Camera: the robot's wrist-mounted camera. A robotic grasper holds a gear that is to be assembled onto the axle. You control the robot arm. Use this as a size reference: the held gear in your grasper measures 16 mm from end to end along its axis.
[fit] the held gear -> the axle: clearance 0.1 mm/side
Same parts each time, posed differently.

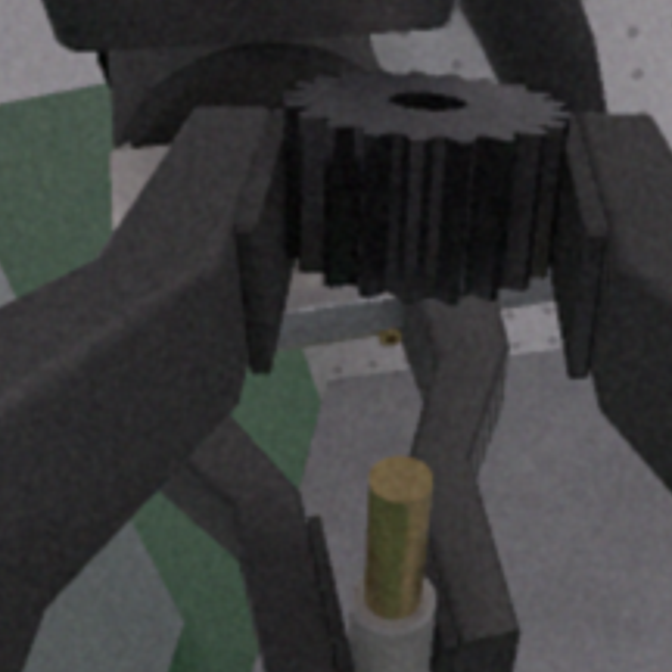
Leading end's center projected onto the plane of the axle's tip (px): x=403, y=459
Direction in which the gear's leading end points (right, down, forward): [-0.06, 0.92, 0.39]

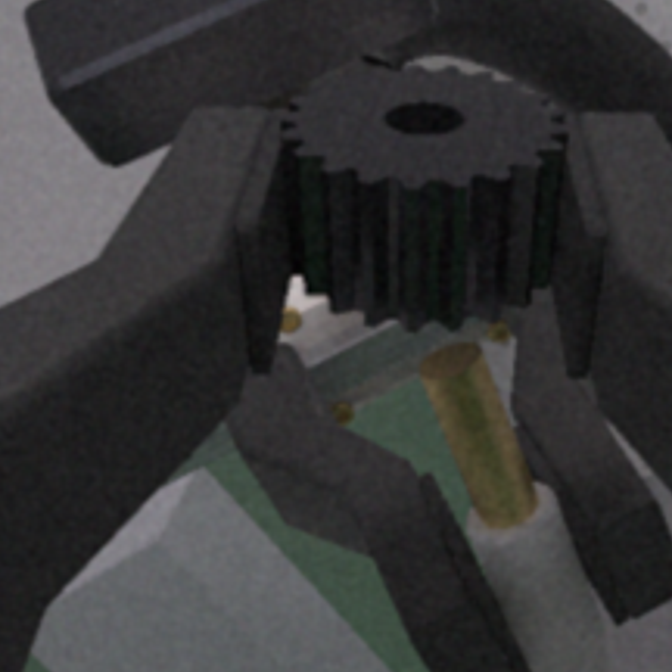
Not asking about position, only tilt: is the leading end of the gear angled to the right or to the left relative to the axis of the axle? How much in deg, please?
18° left
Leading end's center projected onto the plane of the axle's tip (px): x=463, y=356
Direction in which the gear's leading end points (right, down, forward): [-0.02, 0.84, 0.55]

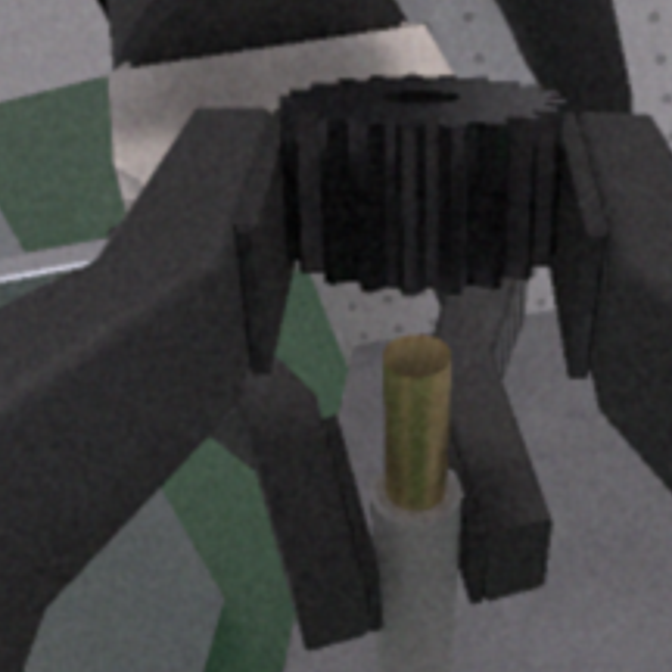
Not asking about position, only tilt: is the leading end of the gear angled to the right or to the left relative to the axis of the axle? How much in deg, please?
1° right
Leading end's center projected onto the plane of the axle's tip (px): x=420, y=347
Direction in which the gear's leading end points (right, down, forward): [0.00, 0.94, 0.35]

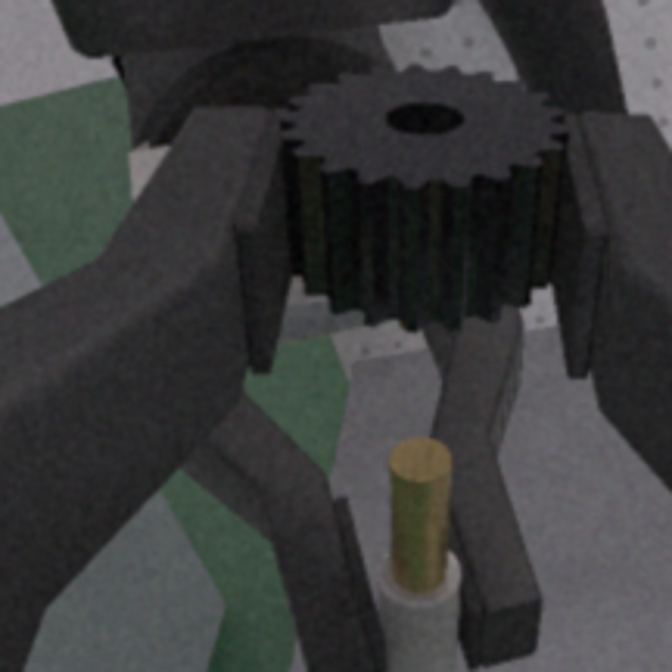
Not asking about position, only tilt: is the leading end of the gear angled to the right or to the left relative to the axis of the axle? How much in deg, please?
0°
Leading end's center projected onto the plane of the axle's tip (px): x=420, y=458
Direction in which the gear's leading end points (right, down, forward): [-0.02, 0.84, 0.55]

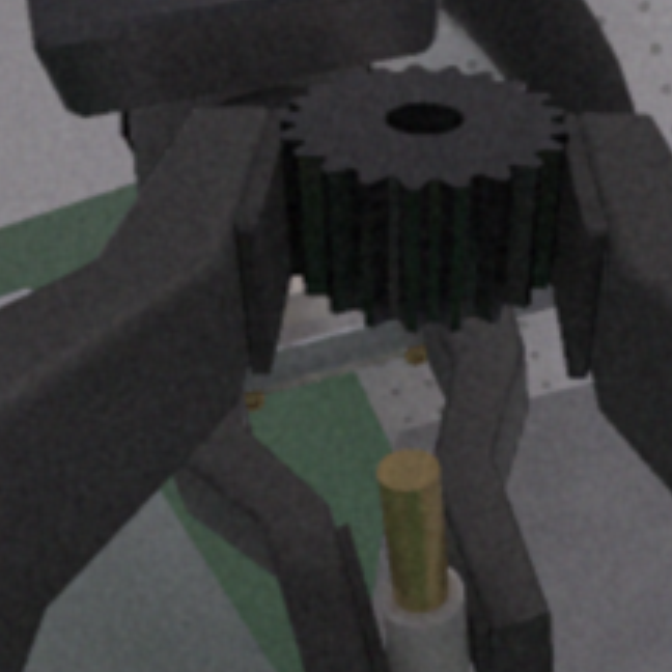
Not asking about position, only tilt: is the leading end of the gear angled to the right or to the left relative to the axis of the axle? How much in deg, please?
5° left
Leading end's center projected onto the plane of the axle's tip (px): x=441, y=470
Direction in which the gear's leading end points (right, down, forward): [-0.02, 0.84, 0.55]

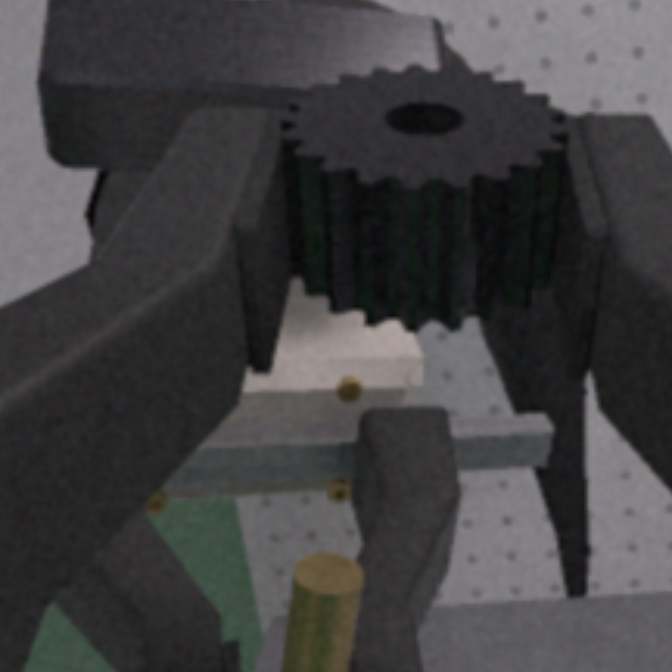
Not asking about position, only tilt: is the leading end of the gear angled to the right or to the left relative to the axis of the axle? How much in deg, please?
7° right
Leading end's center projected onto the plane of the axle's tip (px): x=376, y=542
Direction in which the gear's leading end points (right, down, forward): [-0.02, 0.84, 0.55]

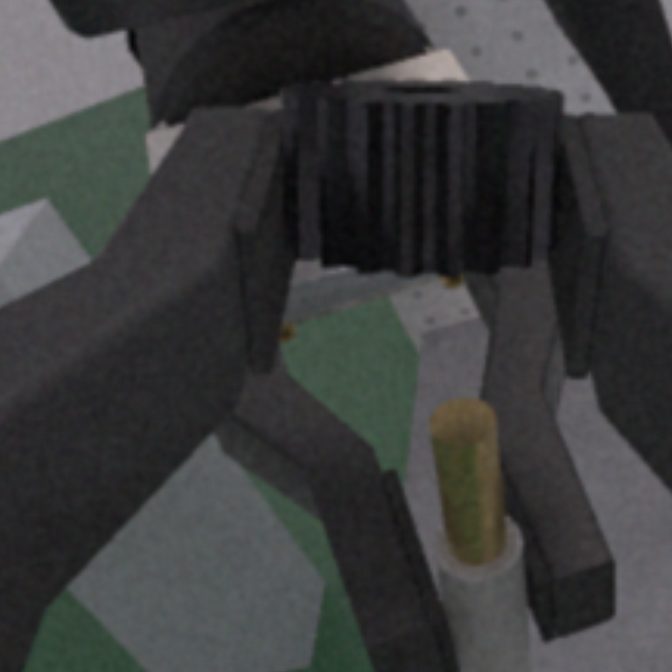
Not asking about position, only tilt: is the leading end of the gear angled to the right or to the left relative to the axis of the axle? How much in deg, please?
8° left
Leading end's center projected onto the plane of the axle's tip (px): x=442, y=397
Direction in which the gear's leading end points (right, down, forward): [-0.01, 0.97, 0.26]

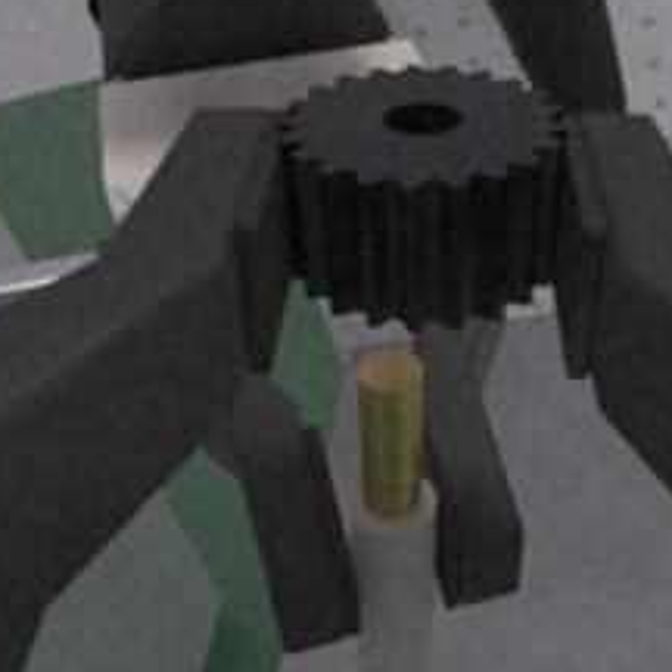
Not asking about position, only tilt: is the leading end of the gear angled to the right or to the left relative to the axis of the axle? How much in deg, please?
1° right
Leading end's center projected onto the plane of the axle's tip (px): x=422, y=368
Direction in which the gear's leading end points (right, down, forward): [0.01, 0.84, 0.55]
